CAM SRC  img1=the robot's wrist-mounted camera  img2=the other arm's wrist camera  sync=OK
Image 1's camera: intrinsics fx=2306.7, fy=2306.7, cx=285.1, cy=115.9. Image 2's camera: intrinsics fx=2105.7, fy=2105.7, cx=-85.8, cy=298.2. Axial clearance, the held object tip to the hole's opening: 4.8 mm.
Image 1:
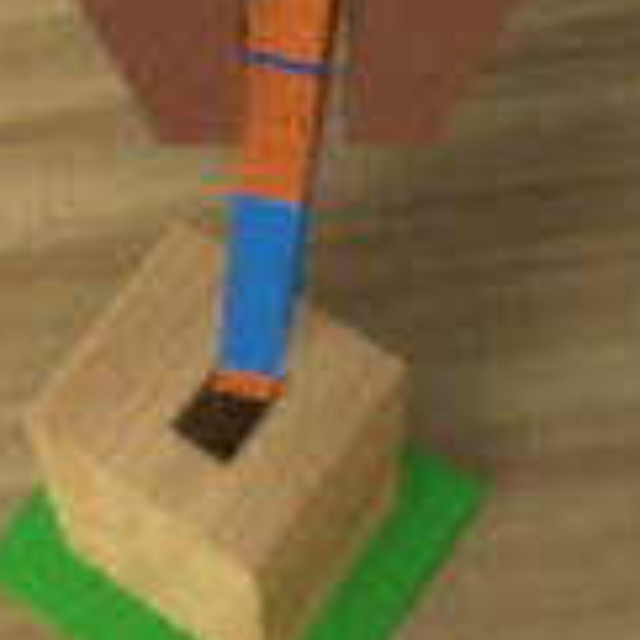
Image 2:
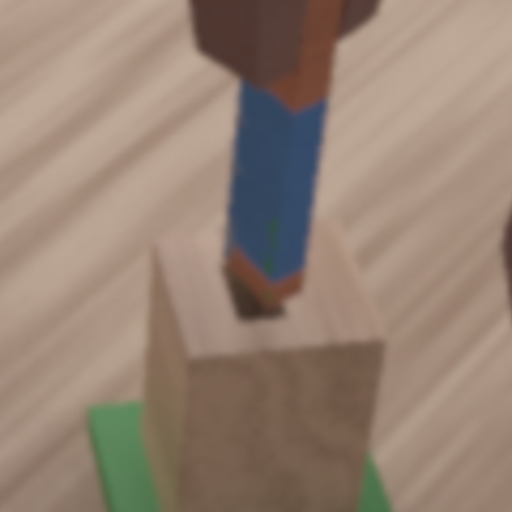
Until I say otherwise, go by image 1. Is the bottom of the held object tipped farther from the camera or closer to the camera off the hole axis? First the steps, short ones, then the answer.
If it were straight, the held object would be seen about 23° from end-on
It's seen about 27° from end-on
Its tail end leans 27 - 23 = 4° farther from the camera, so its bottom points closer to the camera
So: Closer
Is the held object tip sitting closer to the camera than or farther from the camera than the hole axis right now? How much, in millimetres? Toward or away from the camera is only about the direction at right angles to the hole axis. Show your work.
Image 1: bottom at (256, 347), hole at (235, 397)
Image 2: bottom at (261, 278), hole at (252, 290)
Let g be the gap along the axis, d the offset away from image 1's camera, and s the offset to the right in image 1
s ≈ 2.1 mm
In image 1 it looks 4.0 mm out along the axis: 0.37 g + 0.93 d - 0.01 s = 4.0
In image 2 it looks 1.5 mm out along the axis: 0.75 g - 0.36 d - 0.56 s = 1.5
Solving: g = 4.7 mm, d = 2.4 mm
So: 2.4 mm farther
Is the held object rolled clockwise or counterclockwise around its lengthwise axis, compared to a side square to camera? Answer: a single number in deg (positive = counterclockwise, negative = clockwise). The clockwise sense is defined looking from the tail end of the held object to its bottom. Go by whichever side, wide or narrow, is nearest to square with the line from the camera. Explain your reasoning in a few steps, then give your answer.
Across its bottom, its midline runs from (234, 342) to (278, 352)
Square to the camera, that would run from (234, 344) to (278, 350)
So it's rolled about 6° clockwise
So: -6
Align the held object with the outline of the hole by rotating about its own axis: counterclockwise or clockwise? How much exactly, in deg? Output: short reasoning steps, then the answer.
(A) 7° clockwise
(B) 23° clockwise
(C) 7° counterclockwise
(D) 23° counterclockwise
Across its bottom, its midline runs from (234, 342) to (278, 352)
Matched to the hole, that would run from (238, 335) to (274, 359)
So it's rolled about 23° counterclockwise
So: B
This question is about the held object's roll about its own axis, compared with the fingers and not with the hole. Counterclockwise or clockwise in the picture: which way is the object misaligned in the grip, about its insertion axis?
clockwise
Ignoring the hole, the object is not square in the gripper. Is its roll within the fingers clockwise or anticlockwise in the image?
Clockwise
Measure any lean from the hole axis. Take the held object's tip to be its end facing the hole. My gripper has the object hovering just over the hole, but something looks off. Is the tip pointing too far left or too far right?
Too far left.
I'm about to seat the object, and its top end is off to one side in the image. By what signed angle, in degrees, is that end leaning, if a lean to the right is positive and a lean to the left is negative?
5°
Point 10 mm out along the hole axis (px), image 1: (230, 351)
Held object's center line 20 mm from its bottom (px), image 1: (270, 227)
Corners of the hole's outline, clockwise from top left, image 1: (243, 329), (302, 367), (227, 468), (167, 428)
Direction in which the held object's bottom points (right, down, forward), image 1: [-0.07, 0.54, 0.84]
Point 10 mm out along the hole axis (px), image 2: (259, 228)
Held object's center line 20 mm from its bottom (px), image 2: (275, 159)
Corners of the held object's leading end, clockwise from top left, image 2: (228, 262), (253, 250), (295, 294), (270, 306)
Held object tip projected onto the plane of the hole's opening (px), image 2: (258, 307)
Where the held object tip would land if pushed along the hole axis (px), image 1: (258, 369)
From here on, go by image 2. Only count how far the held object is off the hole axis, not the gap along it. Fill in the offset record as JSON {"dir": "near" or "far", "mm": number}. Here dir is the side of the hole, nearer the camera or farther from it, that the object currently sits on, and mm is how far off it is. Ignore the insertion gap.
{"dir": "near", "mm": 3.1}
